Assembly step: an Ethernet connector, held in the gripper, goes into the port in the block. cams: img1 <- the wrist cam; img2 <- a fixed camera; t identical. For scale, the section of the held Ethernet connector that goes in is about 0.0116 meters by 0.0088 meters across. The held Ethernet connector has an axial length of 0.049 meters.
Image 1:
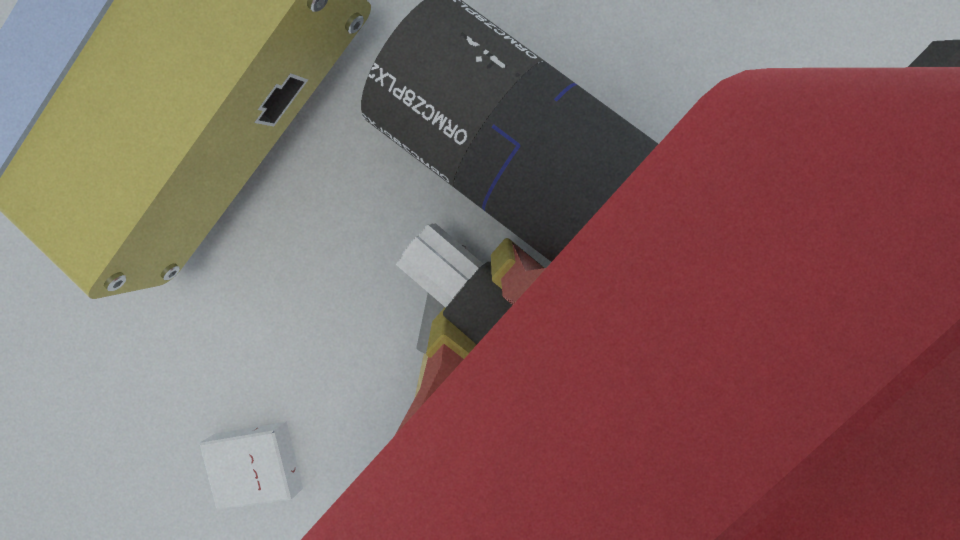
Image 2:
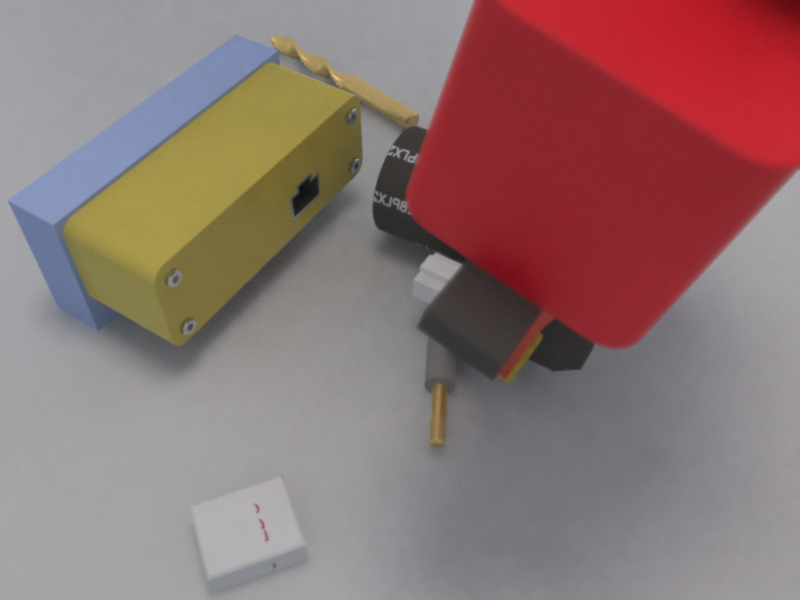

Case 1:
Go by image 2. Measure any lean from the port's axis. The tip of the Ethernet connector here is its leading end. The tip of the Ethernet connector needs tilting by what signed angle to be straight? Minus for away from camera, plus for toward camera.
-2.0°
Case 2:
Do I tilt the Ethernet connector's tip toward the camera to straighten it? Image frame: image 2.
No.
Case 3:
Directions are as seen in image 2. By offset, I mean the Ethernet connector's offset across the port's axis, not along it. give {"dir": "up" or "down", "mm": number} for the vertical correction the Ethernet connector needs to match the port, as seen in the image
{"dir": "up", "mm": 5.7}
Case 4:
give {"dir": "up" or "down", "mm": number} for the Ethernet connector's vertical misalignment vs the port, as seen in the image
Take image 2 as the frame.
{"dir": "down", "mm": 5.7}
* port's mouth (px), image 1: [281, 100]
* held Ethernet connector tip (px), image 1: [415, 242]
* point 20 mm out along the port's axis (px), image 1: [346, 159]
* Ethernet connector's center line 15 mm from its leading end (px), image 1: [465, 286]
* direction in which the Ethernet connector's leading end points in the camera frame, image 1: [-0.76, -0.65, 0.05]
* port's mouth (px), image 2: [305, 196]
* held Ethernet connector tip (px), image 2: [423, 273]
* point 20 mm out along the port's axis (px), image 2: [362, 222]
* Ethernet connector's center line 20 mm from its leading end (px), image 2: [489, 304]
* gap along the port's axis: 42.9 mm
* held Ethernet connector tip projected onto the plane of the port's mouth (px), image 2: [297, 214]
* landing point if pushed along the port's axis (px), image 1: [278, 118]
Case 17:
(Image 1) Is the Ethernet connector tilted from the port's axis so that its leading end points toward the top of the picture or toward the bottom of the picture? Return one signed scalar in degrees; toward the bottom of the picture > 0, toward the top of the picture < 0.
1.7
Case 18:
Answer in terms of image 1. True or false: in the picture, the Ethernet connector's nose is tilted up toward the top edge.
False
